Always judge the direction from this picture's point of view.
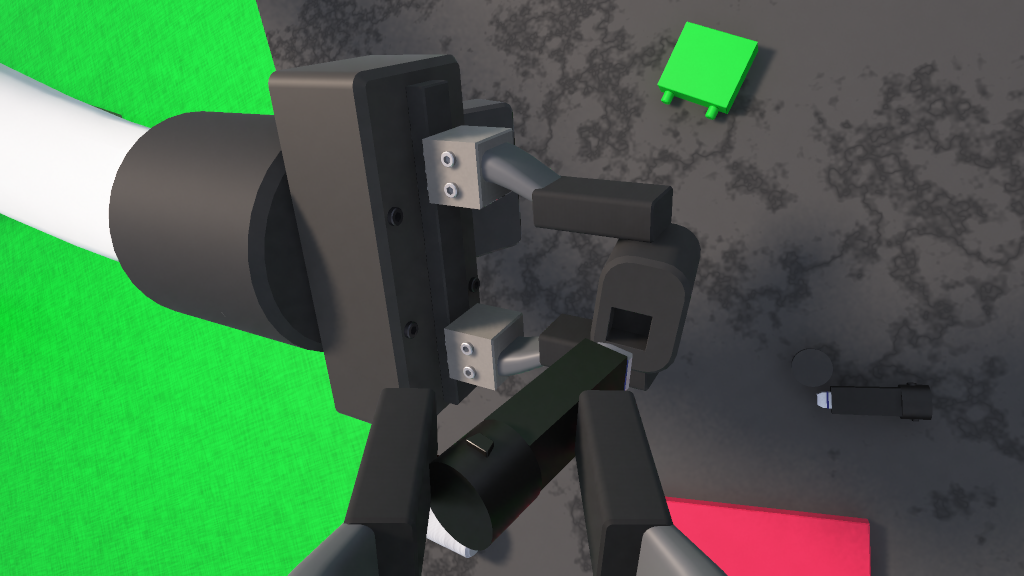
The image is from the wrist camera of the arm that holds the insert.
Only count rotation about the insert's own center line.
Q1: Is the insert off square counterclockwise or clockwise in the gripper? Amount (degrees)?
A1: Counterclockwise, 2°
